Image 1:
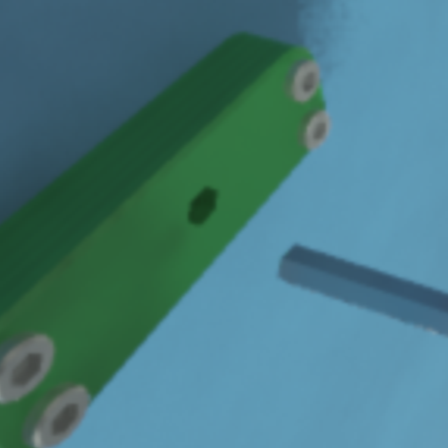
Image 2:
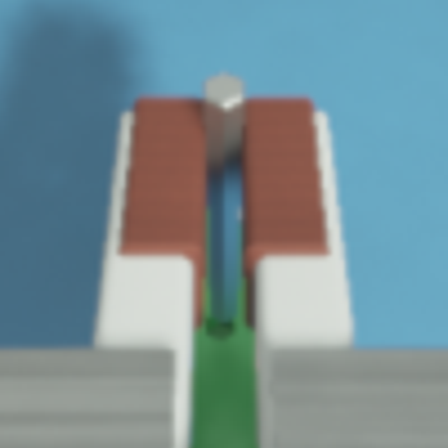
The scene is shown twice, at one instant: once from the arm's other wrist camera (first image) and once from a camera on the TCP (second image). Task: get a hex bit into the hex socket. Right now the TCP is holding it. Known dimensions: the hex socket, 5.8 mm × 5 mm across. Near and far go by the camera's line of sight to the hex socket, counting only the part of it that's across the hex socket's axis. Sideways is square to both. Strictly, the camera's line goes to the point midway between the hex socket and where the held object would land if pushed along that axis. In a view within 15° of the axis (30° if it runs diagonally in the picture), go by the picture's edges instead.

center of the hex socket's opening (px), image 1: x=203, y=206
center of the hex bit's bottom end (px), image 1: x=288, y=262
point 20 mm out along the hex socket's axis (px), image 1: x=334, y=248
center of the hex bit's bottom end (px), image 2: x=223, y=309
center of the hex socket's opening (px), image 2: x=220, y=325
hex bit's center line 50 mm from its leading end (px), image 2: x=223, y=144
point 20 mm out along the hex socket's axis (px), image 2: x=219, y=277
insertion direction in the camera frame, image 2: [0.00, 0.61, 0.79]
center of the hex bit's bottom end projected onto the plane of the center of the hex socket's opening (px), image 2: x=223, y=345
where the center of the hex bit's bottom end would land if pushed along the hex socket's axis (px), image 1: x=183, y=227

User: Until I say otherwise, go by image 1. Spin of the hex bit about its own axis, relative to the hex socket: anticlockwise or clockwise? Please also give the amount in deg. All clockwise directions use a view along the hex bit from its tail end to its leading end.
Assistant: Unclear from this view: probably between 16 degrees clockwise and 16 degrees anticlockwise. I'd look again from closer, or from another side.

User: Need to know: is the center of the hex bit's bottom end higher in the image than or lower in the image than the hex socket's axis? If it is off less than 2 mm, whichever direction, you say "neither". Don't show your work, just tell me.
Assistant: lower

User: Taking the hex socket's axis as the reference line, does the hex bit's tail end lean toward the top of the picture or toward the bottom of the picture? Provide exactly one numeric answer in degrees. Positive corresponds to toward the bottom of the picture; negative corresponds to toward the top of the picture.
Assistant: 0

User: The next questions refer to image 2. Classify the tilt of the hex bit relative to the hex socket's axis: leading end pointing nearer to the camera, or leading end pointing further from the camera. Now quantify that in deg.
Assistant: 0 degrees
